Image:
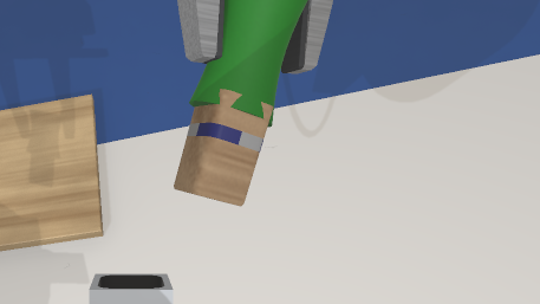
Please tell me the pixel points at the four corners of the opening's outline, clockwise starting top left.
[100, 275], [161, 275], [165, 288], [96, 288]
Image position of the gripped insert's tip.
[207, 197]
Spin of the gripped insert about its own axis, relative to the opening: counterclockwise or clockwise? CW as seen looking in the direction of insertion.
counterclockwise
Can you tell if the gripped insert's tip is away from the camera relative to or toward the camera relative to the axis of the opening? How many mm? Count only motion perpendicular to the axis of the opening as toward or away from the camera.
2 mm away
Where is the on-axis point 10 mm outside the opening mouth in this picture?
[131, 239]
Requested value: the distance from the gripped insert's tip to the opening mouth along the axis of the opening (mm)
20
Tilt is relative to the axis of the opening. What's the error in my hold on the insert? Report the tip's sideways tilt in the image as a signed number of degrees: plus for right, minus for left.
-14°
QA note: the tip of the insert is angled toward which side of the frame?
Left
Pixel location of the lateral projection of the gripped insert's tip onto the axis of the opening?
[131, 197]
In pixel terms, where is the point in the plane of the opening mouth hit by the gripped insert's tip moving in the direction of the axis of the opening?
[204, 281]
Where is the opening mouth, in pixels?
[131, 281]
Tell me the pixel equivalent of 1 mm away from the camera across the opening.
0.9
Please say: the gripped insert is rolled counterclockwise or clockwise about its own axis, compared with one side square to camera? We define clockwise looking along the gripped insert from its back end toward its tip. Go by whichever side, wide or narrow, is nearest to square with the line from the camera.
counterclockwise
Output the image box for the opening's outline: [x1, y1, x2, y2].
[96, 275, 165, 288]
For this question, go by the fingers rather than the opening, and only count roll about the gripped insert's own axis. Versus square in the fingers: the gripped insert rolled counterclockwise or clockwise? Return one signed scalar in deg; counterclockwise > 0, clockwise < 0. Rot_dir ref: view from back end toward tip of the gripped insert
-6
